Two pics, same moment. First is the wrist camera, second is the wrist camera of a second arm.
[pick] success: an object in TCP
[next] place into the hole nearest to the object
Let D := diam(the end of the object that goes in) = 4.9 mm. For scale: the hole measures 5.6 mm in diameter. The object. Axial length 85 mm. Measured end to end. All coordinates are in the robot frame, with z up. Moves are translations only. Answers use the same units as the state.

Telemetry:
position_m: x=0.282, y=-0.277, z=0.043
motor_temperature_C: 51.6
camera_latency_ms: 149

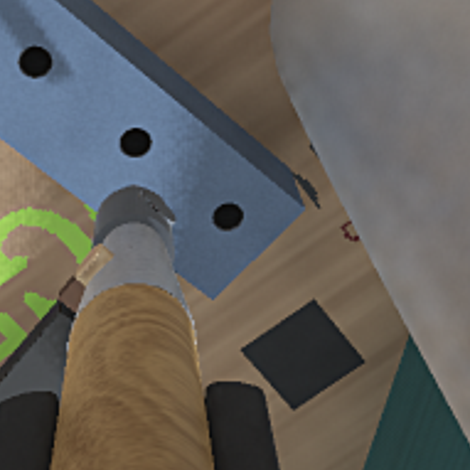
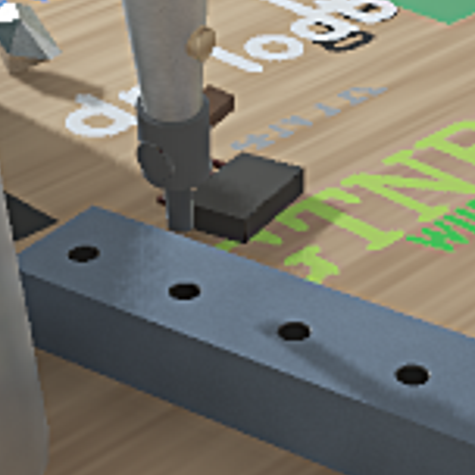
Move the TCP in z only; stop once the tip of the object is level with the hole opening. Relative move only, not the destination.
x=0.000, y=0.000, z=-0.010
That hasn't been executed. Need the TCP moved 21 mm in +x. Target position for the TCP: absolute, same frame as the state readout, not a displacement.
x=0.303, y=-0.277, z=0.043
